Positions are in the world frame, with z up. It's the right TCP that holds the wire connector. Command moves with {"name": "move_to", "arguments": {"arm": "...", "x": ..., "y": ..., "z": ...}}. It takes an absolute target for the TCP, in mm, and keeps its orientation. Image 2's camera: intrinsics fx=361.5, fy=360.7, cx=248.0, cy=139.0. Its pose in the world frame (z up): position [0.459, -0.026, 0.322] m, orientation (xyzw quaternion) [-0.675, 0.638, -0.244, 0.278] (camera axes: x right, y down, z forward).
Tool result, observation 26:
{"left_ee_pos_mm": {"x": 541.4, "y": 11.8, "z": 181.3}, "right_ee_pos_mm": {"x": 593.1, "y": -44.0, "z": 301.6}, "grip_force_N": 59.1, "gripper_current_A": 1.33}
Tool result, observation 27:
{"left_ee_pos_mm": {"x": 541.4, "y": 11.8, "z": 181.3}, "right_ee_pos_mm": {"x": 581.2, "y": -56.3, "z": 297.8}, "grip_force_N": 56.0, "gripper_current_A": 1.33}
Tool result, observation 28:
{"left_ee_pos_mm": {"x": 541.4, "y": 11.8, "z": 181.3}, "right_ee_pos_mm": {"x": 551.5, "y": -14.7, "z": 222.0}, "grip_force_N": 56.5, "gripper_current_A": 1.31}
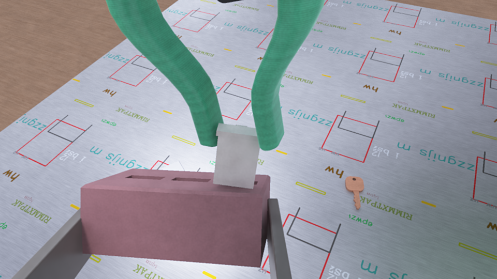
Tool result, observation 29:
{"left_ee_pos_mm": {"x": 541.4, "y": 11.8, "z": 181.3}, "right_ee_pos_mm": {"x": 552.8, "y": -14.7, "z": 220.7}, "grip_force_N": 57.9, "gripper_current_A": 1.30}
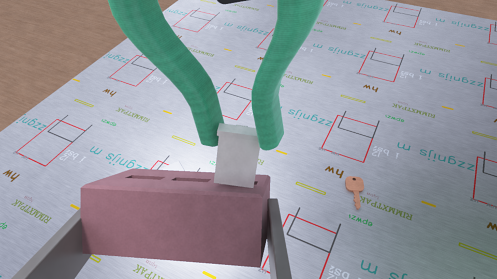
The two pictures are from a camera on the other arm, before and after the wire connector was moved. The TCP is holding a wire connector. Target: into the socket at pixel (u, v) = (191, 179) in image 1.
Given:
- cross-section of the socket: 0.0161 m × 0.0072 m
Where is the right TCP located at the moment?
{"x": 552.8, "y": -14.7, "z": 220.7}
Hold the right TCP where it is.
{"name": "move_to", "arguments": {"arm": "right", "x": 552.8, "y": -14.7, "z": 220.7}}
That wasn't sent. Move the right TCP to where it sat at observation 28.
{"name": "move_to", "arguments": {"arm": "right", "x": 551.5, "y": -14.7, "z": 222.0}}
